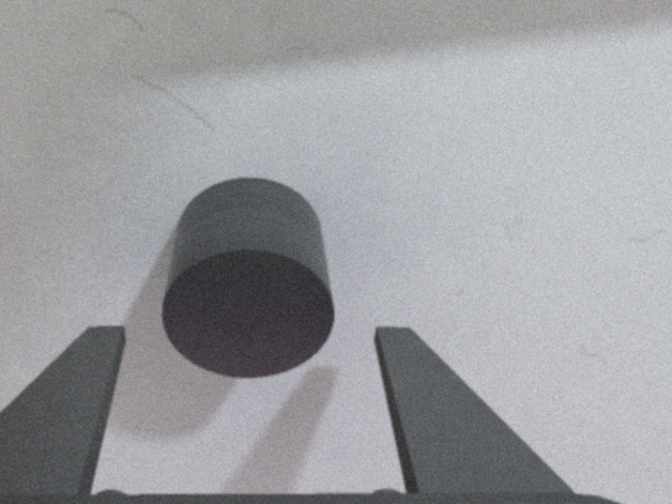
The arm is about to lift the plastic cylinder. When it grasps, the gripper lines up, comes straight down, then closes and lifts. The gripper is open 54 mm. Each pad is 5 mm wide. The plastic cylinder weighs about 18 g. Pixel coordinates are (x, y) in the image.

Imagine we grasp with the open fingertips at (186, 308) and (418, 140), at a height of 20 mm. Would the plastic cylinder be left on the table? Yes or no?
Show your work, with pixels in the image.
Way in: a finger hits the plastic cylinder at (176, 320).
Answer: Yes
